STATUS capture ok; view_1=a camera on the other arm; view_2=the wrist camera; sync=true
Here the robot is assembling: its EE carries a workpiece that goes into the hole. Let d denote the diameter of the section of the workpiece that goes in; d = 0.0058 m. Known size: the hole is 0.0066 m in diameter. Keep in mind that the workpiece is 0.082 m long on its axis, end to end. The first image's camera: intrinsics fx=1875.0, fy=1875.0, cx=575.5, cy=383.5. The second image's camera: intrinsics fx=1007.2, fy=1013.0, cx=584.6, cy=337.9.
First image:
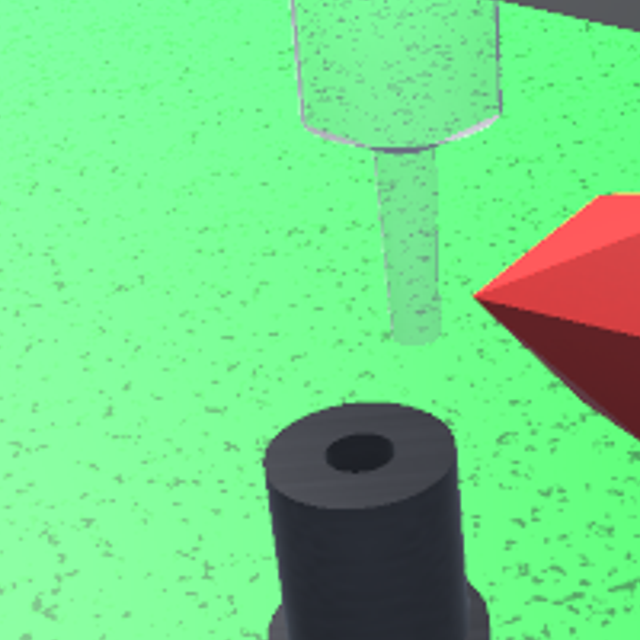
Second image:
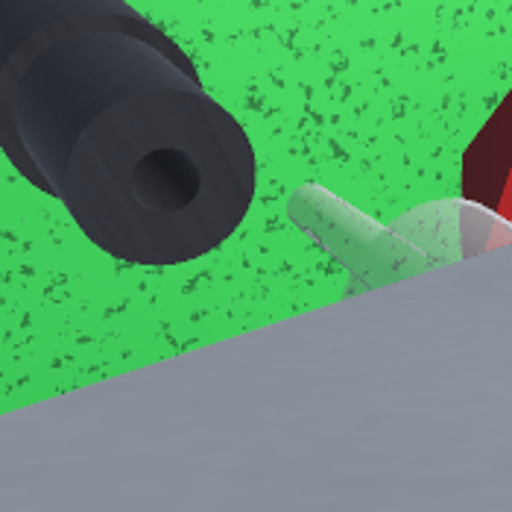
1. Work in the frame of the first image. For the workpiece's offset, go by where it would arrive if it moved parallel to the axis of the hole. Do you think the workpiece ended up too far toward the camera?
No
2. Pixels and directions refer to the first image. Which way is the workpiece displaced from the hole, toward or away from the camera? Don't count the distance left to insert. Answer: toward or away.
away
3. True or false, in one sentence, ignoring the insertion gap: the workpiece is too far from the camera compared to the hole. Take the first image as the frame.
True, it is too far from the camera.
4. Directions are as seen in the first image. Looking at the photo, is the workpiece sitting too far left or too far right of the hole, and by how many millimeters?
Too far right, 6.3 mm
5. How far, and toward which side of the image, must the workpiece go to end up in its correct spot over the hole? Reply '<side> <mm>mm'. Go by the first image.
left 6.3mm
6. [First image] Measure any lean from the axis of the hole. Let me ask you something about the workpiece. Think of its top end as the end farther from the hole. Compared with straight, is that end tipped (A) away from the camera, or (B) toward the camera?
A
